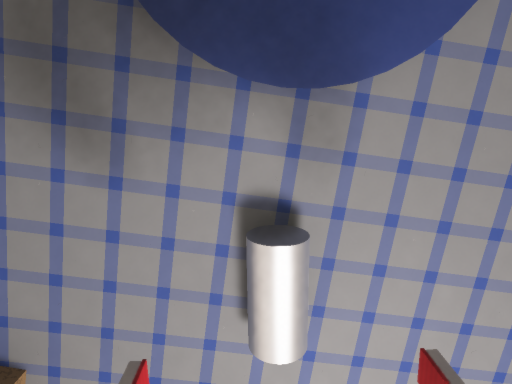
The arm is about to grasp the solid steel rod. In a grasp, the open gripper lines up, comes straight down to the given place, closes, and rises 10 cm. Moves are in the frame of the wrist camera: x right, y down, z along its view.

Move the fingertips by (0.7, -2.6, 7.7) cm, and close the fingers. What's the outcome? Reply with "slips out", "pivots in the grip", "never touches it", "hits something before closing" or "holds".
slips out

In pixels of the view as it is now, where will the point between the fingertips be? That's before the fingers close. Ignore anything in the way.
(284, 258)
